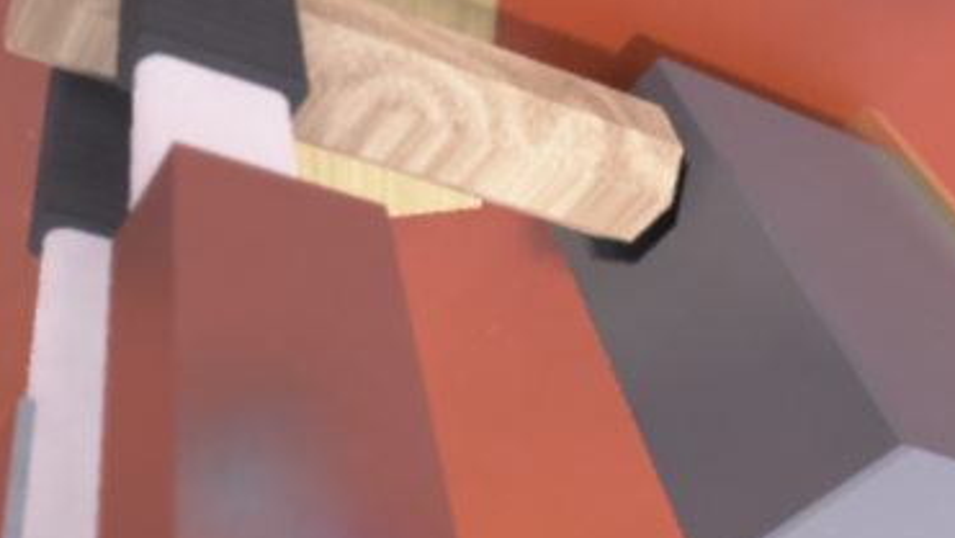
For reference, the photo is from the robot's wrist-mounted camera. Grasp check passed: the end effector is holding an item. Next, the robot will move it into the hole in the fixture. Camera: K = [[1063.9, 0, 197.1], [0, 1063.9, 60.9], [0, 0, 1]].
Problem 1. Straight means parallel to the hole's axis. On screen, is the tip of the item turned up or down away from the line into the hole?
up
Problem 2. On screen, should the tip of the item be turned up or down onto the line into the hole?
down
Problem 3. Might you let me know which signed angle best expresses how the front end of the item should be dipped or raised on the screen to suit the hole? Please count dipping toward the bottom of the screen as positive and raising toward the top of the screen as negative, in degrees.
+2°
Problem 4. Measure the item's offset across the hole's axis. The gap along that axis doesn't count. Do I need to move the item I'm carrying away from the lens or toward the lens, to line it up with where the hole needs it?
I need to move it away from the lens.
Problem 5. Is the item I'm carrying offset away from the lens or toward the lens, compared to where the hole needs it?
It's offset toward the lens.
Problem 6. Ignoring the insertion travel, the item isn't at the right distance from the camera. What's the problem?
It's too close to the camera.
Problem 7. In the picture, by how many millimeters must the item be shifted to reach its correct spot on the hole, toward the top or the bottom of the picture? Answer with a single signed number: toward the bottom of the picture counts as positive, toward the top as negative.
+3 mm
